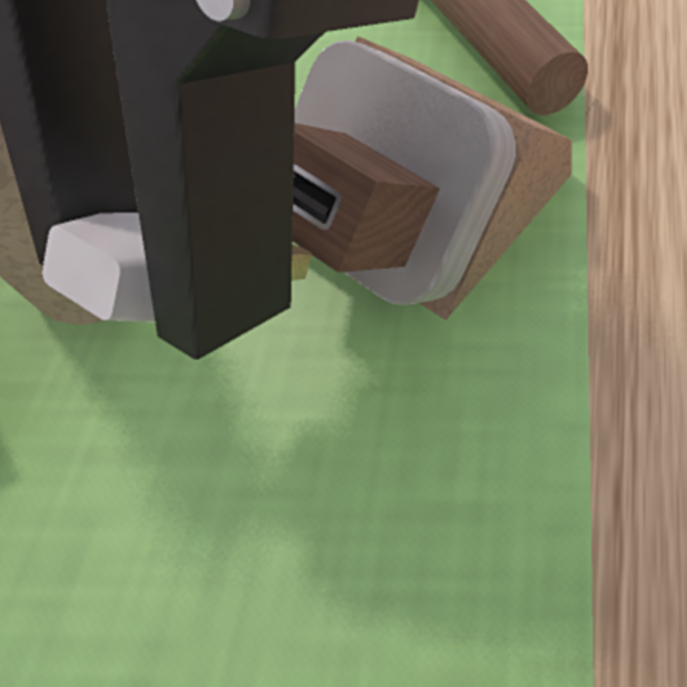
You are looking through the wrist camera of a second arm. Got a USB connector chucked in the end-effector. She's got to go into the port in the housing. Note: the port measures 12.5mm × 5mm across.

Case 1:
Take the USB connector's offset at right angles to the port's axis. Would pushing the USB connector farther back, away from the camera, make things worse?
Yes
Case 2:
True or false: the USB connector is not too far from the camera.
False
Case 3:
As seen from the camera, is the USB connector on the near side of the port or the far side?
far
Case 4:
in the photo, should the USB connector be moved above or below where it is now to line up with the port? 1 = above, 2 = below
1
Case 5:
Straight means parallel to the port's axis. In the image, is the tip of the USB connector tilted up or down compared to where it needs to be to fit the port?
up
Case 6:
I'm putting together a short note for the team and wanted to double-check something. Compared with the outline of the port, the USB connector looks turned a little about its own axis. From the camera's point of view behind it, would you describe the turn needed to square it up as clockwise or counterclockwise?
Clockwise
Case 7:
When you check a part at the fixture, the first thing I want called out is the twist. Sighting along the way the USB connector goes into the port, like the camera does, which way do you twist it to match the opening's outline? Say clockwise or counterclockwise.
clockwise
